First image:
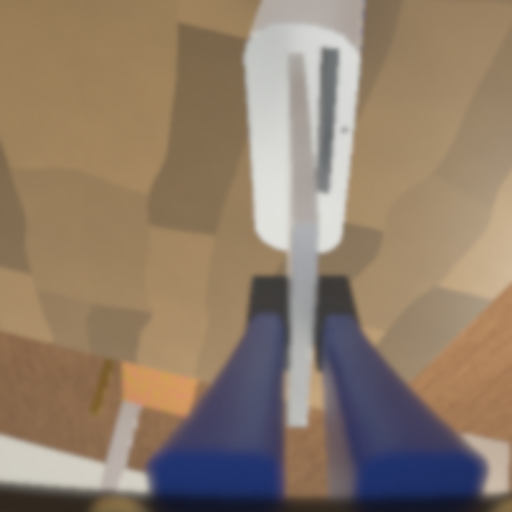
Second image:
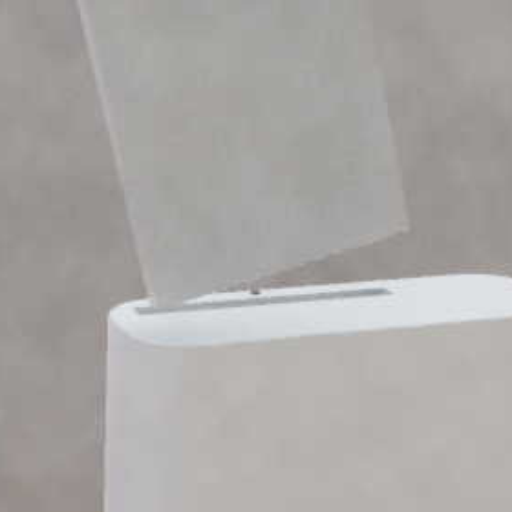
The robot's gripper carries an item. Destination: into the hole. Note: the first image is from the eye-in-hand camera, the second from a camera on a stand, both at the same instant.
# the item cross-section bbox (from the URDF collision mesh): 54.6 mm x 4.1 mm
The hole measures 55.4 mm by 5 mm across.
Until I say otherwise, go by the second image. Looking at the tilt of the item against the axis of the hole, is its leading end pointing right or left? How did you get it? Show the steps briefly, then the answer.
Leading end at [283, 268]
30 mm back along its center line: [250, 115]
If it were straight, that would be at [291, 112]
The difference has a component of 41.3 px left
At about 5.35 px/mm, that's 41.3 / 5.35 = 7.7 mm
Its back end leans asin(7.7 / 30) = 15° that way, so its leading end points right
So: Right
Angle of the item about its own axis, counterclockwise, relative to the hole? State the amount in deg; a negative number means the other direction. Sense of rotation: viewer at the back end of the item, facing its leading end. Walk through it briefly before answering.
Across its leading end, its midline runs from [154, 309] to [405, 229]
Matched to the hole, that would run from [153, 309] to [405, 229]
So it's rolled about 1° counterclockwise
So: 1
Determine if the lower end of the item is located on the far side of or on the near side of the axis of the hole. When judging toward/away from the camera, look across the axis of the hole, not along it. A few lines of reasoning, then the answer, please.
The second image: leading end at [283, 268], hole at [266, 300]
The first image: leading end at [295, 144], hole at [326, 127]
Let g be the gap along the axis, d the offset away from the second image's camera, and s the offset to the right in the second image
s ≈ 2.9 mm
In the second image it looks 6.5 mm out along the axis: 0.96 g + 0.29 d = 6.5
In the first image it looks -7.8 mm across the axis (right is positive): 0.93 d - 0.38 s = -7.8
Solving: g = 8.9 mm, d = -7.2 mm
So: Near side
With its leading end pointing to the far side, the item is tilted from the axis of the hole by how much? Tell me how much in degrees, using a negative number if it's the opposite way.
-2
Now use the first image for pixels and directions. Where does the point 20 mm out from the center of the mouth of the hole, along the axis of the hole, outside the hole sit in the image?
[319, 176]
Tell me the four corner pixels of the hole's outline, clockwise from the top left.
[320, 46], [340, 48], [329, 194], [314, 192]
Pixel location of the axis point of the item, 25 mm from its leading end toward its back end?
[297, 194]
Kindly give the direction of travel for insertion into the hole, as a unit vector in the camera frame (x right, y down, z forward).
[0.18, -0.86, 0.48]
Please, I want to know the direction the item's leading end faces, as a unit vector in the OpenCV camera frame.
[0.05, -0.74, 0.67]
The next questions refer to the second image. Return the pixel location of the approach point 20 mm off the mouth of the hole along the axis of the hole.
[271, 202]
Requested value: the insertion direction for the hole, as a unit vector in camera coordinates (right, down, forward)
[-0.04, 0.93, 0.36]
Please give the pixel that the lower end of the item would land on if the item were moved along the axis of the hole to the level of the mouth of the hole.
[280, 312]
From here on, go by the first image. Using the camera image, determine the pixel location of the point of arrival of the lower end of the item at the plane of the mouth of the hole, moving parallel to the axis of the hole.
[298, 124]
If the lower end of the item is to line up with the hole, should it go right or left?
Right
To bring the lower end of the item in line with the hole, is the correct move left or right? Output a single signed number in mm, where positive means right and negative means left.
7.8
